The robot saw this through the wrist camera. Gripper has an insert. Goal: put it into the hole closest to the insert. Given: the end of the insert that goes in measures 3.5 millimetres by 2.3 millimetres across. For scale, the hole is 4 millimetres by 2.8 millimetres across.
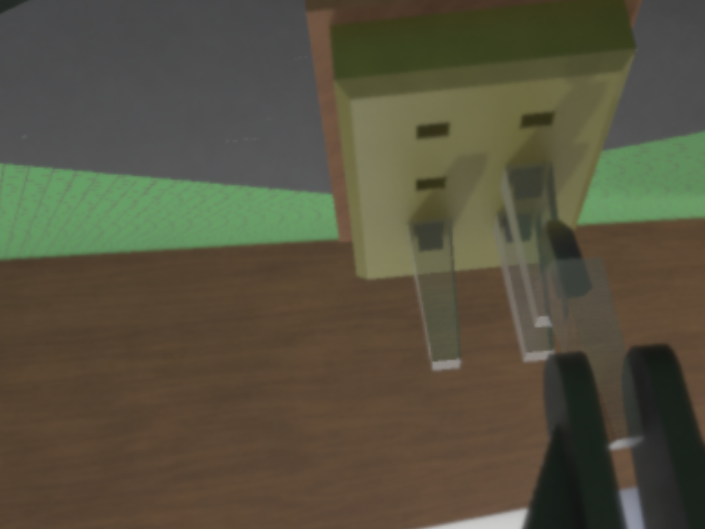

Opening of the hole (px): [537, 120]
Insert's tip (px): [551, 222]
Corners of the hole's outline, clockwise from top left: [522, 114], [555, 111], [552, 125], [519, 128]
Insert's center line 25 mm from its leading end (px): [616, 414]
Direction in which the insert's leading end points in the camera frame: [-0.20, -0.91, 0.37]
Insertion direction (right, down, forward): [-0.08, -0.93, 0.37]
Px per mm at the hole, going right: 8.4
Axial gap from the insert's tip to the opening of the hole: 13 mm
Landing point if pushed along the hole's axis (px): [535, 134]
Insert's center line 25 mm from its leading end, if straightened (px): [587, 419]
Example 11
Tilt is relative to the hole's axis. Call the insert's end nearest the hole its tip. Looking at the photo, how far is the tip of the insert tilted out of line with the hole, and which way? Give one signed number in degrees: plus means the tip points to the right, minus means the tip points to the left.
-7°
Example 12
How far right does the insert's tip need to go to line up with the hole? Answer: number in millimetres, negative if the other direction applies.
1
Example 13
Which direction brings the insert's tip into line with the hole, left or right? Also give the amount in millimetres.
Right, 1 mm
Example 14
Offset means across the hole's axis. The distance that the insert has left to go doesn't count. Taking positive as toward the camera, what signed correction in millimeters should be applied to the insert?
+3 mm
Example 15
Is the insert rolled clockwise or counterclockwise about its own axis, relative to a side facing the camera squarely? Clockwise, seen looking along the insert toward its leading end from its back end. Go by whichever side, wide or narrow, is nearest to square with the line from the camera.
Clockwise
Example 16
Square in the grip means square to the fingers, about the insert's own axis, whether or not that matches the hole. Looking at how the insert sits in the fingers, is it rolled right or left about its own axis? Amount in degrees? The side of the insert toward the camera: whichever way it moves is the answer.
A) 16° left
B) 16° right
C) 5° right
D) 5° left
B
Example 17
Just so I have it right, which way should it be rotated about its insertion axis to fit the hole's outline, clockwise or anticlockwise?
Anticlockwise
